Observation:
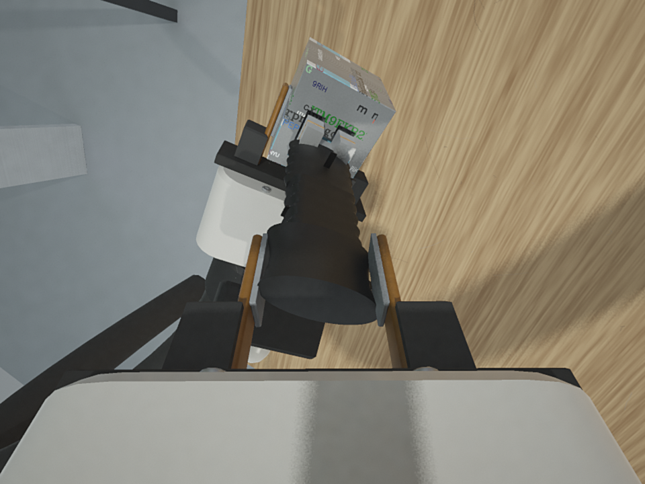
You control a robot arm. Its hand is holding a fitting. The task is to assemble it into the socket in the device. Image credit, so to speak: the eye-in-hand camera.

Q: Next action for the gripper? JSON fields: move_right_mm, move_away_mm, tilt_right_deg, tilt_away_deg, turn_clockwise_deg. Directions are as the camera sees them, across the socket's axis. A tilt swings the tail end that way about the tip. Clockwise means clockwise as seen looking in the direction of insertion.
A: {"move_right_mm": 0.2, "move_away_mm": 0.1, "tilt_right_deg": 0, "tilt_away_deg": 0, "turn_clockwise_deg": 0}
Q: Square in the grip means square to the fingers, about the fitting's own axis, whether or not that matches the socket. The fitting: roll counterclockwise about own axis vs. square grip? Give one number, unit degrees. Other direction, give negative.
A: -26
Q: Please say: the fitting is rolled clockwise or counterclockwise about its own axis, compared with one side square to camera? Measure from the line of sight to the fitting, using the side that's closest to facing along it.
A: Clockwise
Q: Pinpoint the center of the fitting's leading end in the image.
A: (320, 146)
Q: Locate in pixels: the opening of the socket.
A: (320, 144)
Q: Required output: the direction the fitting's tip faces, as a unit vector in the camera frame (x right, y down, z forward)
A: [-0.01, -0.68, 0.73]
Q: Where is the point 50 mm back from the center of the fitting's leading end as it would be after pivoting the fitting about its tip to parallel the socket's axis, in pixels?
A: (320, 207)
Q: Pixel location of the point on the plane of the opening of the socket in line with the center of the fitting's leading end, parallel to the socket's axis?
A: (320, 144)
